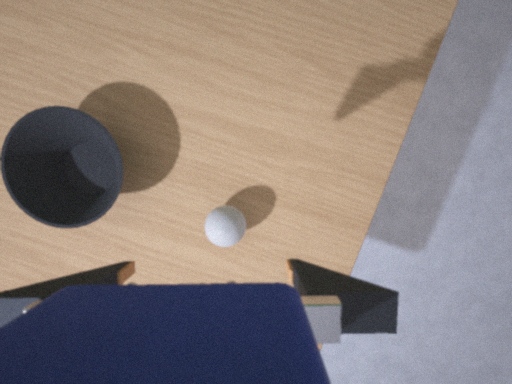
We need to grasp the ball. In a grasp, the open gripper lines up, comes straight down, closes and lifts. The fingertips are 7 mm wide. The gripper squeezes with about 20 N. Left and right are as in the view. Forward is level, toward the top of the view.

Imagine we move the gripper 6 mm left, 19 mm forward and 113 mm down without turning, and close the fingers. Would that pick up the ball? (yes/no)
no

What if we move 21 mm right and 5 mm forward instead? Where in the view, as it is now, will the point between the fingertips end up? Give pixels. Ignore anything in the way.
(248, 256)

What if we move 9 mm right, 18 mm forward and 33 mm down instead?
(232, 220)

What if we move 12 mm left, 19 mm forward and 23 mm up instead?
(174, 245)

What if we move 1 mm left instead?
(209, 265)
